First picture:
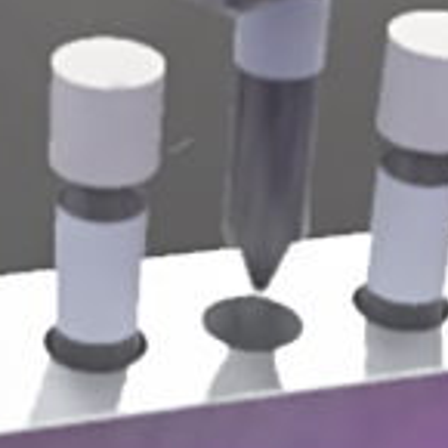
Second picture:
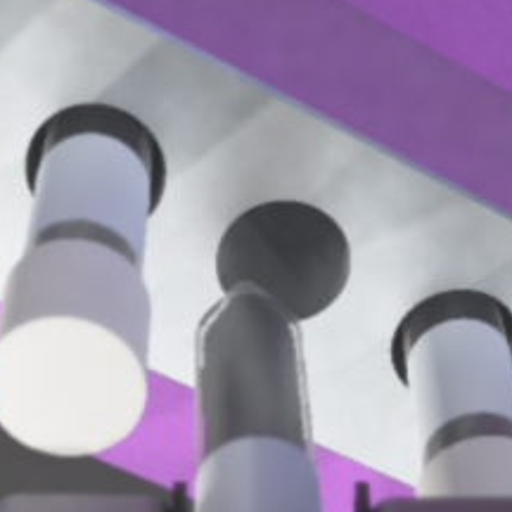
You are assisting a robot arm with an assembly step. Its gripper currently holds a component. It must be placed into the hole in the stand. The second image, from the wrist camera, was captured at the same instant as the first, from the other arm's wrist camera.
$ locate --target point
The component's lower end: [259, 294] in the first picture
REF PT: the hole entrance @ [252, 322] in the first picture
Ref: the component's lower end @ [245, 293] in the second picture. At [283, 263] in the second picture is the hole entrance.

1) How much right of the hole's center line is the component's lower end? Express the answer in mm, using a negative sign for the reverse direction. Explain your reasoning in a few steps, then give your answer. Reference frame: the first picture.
Tip at [259, 294], hole at [252, 322]
Gap along the axis ≈ 1.2 mm
Pushed straight in, it lands at [258, 304]
Its miss has a component of 4.1 px right
Scale that way ≈ 9.48 px/mm
Offset = 4.1 / 9.48 = 0.4 mm
Answer: +0.4

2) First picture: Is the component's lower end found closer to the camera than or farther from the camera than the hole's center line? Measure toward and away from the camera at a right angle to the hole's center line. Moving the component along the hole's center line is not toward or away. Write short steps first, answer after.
The first picture: tip at [259, 294], hole at [252, 322]
The second picture: tip at [245, 293], hole at [283, 263]
Let g be the gap along the axis, d the offset away from the first picture's camera, and s the offset to the right in the first picture
s ≈ 0.4 mm
In the first picture it looks 3.1 mm out along the axis: 0.84 g + 0.54 d = 3.1
In the second picture it looks -3.3 mm across the axis (right is positive): -0.81 d - 0.58 s = -3.3
Solving: g = 1.3 mm, d = 3.8 mm
Answer: farther

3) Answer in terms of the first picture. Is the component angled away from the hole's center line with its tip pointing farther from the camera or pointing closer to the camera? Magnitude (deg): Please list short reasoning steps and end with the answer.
If it were straight, the component would be seen about 58° from end-on
It's seen about 57° from end-on
Its rear end leans 58 - 57 = 1° closer to the camera, so its tip points farther from the camera
Answer: farther, 1°

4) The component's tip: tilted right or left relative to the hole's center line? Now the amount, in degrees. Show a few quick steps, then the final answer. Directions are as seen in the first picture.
Tip at [259, 294]
30 mm back along its center line: [281, 36]
If it were straight, that would be at [285, 33]
The difference has a component of 4.3 px left
At about 10.31 px/mm, that's 4.3 / 10.31 = 0.4 mm
Its rear end leans asin(0.4 / 30) = 1° that way, so its tip points right
Answer: right, 1°

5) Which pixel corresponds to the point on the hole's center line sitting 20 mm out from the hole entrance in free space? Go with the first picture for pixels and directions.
[269, 153]

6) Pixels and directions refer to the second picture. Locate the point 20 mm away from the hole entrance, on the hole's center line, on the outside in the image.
[289, 396]

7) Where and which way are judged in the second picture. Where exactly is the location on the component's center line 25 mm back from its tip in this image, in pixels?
[256, 467]

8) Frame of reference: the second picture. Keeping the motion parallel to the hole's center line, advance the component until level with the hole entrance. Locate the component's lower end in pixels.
[245, 285]

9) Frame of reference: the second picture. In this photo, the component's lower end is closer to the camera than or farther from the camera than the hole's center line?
farther

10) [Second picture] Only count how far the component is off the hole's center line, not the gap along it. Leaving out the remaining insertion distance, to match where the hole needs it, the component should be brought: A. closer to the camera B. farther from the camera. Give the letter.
A
